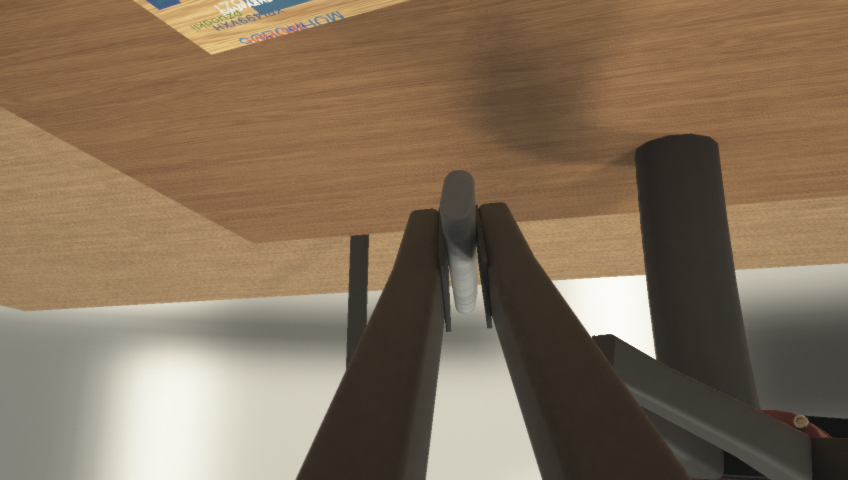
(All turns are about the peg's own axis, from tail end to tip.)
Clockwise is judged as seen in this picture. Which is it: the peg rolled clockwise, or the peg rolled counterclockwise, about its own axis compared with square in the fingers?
clockwise
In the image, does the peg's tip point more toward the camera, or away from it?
away
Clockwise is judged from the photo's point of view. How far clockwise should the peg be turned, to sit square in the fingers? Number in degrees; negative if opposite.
-14
